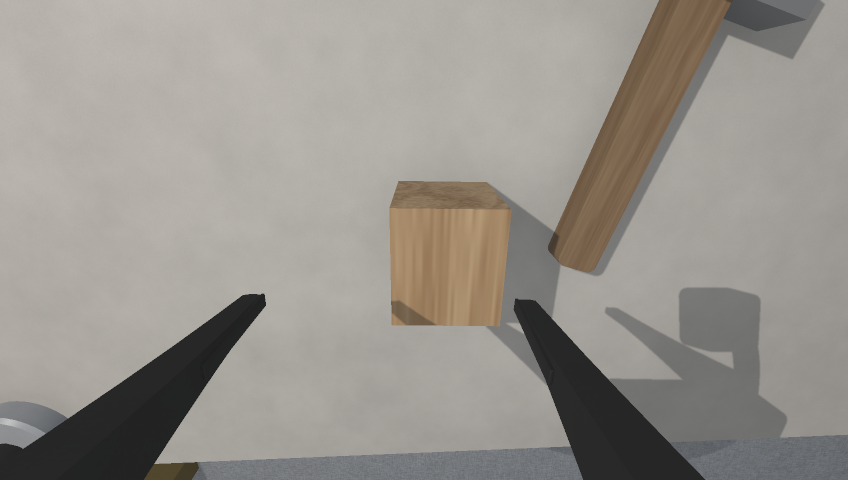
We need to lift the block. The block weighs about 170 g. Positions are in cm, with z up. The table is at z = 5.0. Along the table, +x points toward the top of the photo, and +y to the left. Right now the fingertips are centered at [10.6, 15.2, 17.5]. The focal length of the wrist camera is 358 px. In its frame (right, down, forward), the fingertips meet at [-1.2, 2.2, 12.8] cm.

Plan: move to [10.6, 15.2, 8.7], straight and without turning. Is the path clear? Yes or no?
No

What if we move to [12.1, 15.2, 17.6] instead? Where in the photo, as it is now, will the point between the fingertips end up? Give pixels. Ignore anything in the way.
[388, 262]

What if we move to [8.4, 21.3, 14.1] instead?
[268, 304]
